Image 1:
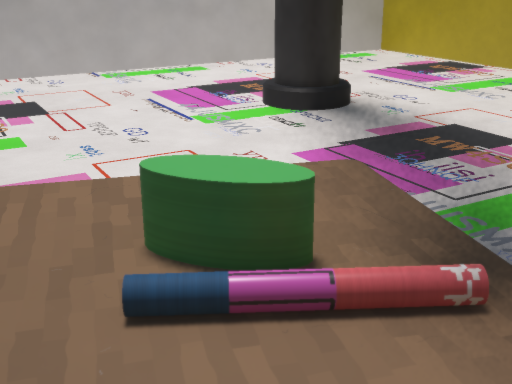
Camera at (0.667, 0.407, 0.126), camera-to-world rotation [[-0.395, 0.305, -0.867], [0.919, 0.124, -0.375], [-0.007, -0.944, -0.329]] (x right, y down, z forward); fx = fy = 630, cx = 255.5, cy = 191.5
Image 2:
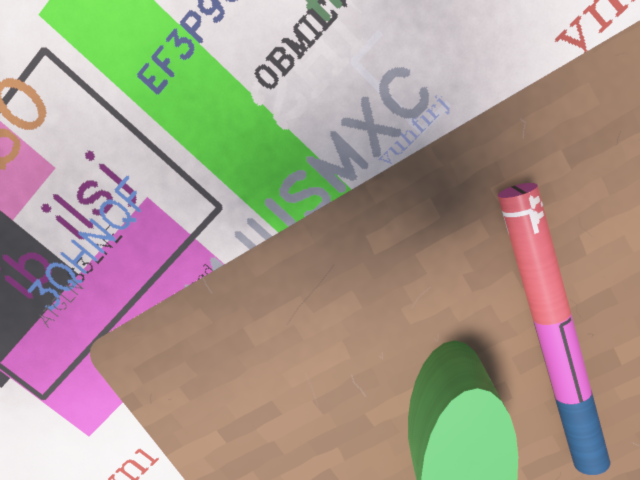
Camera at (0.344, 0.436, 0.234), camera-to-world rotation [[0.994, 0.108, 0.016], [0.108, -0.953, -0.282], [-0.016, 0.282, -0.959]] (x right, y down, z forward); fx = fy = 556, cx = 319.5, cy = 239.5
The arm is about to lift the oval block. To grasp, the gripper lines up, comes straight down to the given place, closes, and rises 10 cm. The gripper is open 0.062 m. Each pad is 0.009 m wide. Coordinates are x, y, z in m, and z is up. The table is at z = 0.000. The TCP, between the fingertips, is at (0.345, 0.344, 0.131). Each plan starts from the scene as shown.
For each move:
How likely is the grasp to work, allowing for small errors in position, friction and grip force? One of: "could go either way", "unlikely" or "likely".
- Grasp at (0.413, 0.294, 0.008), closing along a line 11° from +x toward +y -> likely
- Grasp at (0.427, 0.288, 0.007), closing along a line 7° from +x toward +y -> likely
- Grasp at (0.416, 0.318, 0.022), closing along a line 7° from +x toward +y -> could go either way
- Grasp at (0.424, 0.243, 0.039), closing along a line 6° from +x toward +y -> unlikely
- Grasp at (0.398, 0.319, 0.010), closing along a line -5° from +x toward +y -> unlikely
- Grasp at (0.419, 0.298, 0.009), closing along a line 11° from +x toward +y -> likely
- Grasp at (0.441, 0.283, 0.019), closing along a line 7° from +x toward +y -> unlikely
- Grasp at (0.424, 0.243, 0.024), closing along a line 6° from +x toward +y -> unlikely
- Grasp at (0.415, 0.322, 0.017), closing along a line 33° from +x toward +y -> unlikely
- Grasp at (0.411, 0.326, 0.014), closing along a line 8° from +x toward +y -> unlikely
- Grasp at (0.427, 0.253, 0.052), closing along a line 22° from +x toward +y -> unlikely
